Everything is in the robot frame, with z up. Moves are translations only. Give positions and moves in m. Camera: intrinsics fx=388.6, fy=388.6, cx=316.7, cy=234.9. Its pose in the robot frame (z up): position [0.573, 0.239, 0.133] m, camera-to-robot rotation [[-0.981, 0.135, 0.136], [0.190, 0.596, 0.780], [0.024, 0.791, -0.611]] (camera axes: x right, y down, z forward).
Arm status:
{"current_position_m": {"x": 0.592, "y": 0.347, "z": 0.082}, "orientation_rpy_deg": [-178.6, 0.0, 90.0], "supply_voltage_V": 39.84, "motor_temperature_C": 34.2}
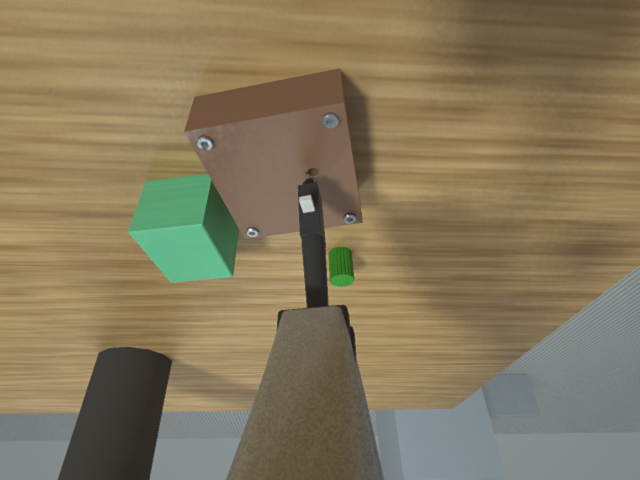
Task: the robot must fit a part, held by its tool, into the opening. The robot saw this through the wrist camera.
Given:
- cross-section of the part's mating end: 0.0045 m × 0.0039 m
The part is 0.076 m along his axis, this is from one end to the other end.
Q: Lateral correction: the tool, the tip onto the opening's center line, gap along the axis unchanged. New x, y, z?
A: {"x": 0.590, "y": 0.344, "z": 0.082}
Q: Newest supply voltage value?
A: 39.84 V
